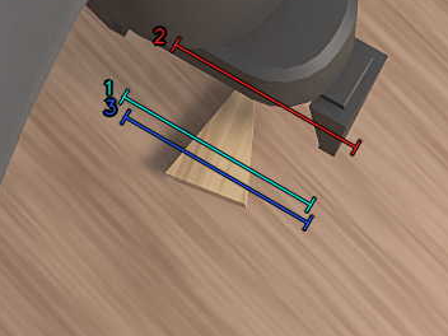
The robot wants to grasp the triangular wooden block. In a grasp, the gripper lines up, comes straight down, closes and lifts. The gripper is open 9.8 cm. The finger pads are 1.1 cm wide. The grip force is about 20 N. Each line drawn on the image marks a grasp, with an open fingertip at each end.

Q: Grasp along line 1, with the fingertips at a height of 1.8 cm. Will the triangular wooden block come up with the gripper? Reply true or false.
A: false
